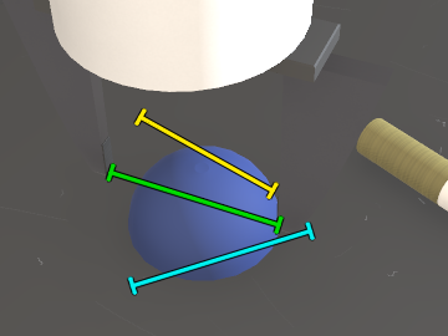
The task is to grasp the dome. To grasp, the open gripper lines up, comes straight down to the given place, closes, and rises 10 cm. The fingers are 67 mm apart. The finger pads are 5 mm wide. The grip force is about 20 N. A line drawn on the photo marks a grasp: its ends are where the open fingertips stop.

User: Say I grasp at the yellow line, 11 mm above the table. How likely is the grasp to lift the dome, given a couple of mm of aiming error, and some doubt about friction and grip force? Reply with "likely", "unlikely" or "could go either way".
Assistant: unlikely
